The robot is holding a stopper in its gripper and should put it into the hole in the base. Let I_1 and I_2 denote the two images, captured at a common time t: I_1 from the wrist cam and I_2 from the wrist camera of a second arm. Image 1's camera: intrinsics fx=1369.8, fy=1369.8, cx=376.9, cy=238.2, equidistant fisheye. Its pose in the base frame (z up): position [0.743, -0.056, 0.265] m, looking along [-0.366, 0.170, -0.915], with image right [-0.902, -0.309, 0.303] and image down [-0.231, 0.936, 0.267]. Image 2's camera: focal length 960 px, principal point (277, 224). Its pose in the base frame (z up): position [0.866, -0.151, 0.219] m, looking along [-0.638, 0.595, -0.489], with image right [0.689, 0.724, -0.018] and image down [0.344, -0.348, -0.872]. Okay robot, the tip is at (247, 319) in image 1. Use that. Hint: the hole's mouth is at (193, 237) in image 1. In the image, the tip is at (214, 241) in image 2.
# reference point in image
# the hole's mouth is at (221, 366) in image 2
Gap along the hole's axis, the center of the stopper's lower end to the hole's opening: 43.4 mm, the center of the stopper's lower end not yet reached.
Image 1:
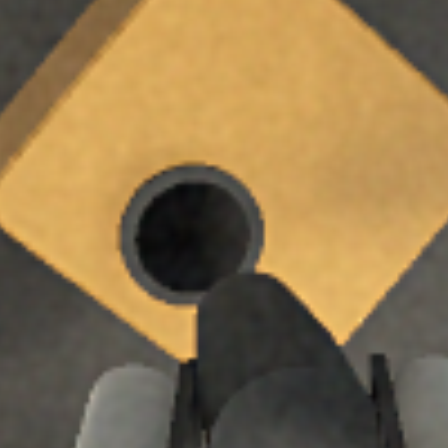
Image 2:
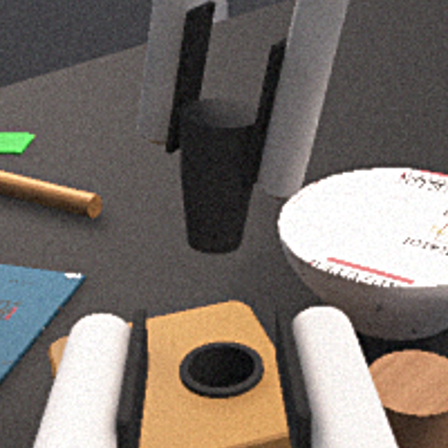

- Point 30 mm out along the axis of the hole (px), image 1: (228, 290)
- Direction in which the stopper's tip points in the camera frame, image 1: [-0.24, -0.34, 0.91]
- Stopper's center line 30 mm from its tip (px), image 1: (284, 415)
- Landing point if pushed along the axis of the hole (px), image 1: (193, 238)
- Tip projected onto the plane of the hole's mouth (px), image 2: (221, 366)
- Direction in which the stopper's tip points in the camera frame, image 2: [-0.07, 0.88, 0.46]
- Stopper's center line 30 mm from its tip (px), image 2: (219, 141)
